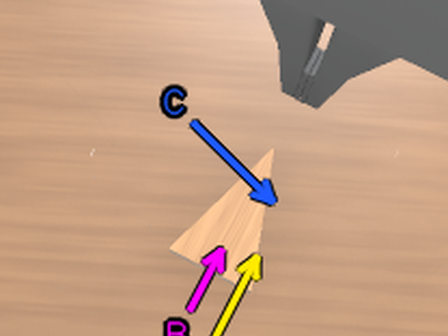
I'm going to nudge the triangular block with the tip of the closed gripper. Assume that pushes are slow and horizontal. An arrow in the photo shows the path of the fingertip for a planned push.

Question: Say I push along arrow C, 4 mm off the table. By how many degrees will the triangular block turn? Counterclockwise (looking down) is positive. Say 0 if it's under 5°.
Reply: -42
